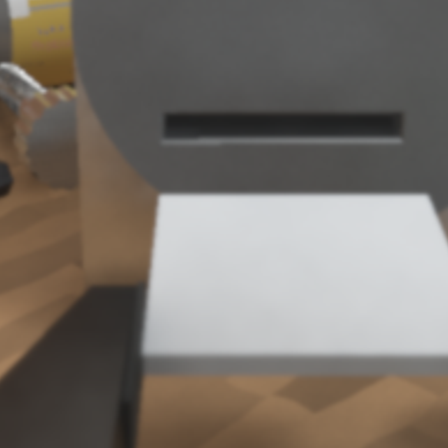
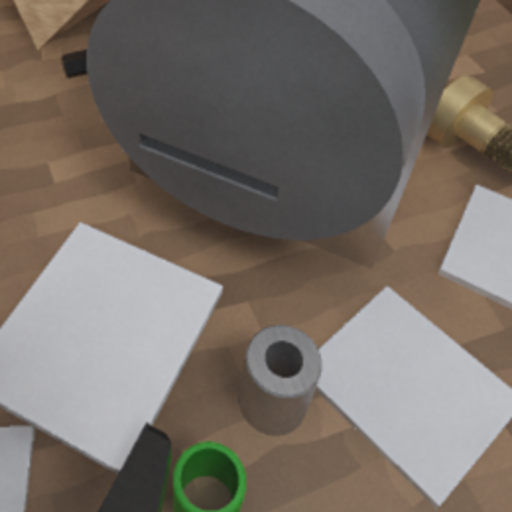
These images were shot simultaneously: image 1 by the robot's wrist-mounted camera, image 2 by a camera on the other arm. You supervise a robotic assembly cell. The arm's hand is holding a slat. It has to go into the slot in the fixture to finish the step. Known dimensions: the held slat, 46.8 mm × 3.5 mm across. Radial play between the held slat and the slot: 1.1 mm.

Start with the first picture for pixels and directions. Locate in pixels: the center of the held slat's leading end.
[293, 204]

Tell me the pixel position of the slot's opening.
[282, 127]

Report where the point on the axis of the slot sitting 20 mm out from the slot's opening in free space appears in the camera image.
[287, 162]

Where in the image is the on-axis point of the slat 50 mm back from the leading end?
[315, 347]

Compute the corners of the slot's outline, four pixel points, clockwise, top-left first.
[162, 114], [402, 114], [401, 140], [163, 140]

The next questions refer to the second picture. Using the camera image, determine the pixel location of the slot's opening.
[205, 165]

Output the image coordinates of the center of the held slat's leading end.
[149, 256]

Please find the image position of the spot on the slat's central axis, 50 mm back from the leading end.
[50, 410]

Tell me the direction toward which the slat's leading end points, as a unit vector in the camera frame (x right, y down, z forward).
[0.46, -0.65, 0.60]

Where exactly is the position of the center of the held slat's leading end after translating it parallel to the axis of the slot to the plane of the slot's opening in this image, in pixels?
[205, 167]

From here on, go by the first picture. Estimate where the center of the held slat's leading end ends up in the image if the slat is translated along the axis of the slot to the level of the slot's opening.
[282, 131]

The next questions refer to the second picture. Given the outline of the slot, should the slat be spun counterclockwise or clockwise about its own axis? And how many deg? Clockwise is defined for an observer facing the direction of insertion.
0°

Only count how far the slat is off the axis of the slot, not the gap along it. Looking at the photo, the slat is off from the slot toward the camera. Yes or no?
No
